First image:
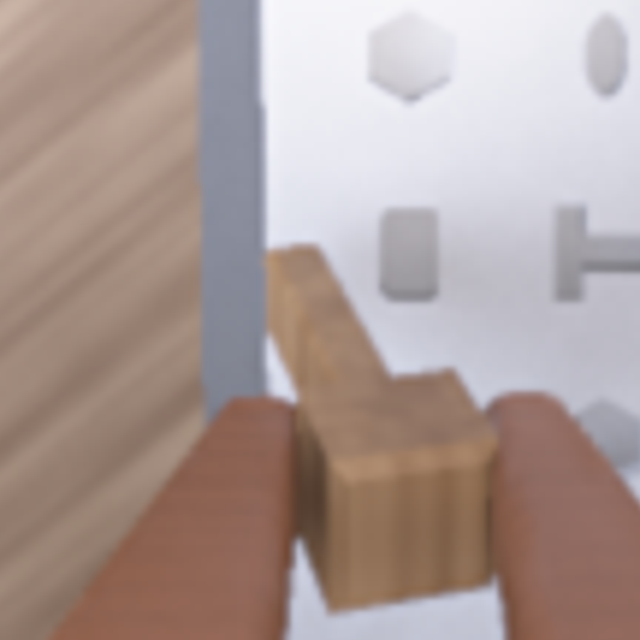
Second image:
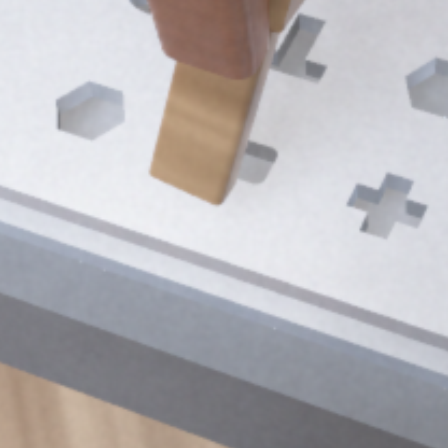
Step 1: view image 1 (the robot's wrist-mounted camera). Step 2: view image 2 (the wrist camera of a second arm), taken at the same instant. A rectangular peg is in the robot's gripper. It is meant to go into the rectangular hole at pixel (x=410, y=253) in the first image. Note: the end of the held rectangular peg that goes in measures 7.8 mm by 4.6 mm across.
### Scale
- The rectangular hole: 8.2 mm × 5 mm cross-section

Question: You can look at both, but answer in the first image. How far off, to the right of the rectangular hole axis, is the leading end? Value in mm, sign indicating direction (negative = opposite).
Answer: -9
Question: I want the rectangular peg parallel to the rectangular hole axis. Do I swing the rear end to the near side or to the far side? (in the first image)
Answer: Near side
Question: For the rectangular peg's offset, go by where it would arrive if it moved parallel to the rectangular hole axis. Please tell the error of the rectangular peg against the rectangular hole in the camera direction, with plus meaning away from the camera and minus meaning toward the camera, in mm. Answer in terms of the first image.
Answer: +1 mm
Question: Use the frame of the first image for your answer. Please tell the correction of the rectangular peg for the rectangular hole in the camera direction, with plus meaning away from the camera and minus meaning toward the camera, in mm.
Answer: -1 mm
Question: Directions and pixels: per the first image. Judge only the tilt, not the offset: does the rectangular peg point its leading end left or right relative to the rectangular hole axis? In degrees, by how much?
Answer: Left, 16.1°
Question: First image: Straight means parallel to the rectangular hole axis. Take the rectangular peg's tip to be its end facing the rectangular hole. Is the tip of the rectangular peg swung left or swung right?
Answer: It's swung left.
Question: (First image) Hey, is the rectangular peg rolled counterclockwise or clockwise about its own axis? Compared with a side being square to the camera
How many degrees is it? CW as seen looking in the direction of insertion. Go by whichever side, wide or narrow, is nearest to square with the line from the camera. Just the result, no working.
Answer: Clockwise, 23.8°
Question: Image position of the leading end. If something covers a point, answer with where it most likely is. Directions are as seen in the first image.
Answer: (293, 289)
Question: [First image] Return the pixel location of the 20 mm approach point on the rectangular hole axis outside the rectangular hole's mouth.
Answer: (414, 326)
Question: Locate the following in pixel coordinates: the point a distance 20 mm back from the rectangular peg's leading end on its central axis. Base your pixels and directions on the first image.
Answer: (358, 416)
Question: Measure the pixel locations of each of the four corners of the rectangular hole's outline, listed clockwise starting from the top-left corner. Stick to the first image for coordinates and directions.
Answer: (380, 206), (439, 206), (439, 301), (380, 301)
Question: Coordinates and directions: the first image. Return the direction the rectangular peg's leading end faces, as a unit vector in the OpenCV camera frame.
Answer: [-0.27, -0.27, 0.92]
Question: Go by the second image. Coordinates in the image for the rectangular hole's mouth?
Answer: (234, 156)
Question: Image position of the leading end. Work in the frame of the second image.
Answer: (192, 177)
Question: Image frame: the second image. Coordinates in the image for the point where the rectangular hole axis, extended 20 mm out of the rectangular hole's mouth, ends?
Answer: (219, 28)
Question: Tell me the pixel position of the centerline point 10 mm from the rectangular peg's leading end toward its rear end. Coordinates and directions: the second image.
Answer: (213, 99)
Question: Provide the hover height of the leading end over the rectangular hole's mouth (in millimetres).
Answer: 9 mm
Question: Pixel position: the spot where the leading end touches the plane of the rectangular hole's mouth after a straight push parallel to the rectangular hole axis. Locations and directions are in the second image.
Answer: (200, 228)
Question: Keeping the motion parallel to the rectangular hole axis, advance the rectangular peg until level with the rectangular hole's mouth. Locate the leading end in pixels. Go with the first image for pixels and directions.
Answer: (298, 260)
